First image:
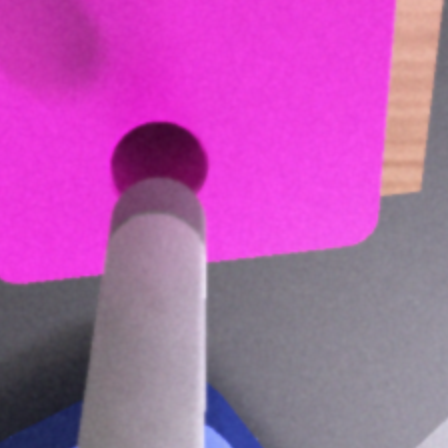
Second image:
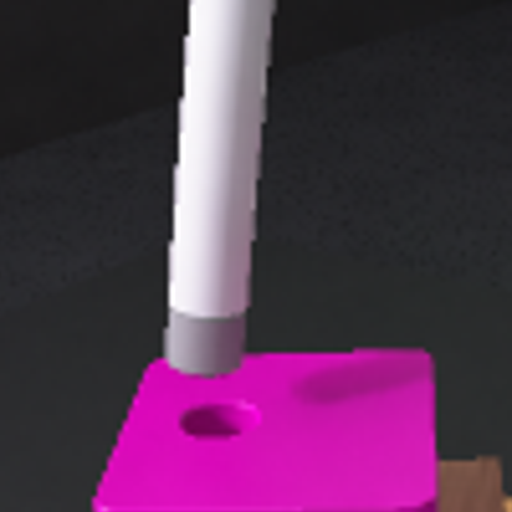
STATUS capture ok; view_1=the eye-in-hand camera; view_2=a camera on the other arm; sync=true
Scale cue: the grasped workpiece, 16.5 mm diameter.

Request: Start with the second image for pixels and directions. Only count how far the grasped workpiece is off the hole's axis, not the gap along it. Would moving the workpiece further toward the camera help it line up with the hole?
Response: Yes

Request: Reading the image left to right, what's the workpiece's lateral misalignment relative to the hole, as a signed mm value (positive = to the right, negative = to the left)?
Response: -2 mm

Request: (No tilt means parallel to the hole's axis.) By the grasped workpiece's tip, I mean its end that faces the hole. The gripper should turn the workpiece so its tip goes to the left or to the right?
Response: So the tip goes to the right.
